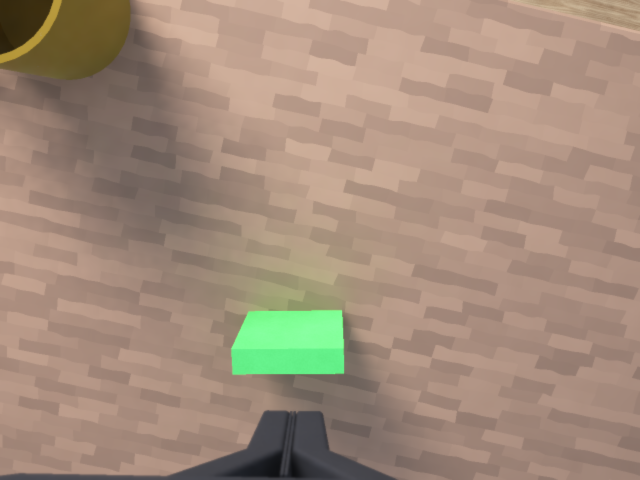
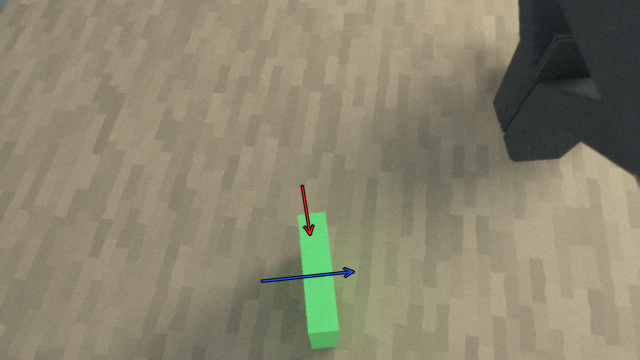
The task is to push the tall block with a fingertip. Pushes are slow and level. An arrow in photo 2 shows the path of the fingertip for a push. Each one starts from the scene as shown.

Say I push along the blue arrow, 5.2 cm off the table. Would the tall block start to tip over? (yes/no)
yes

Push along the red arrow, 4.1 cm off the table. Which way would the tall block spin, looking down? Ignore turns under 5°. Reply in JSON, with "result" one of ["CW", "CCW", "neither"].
{"result": "neither"}
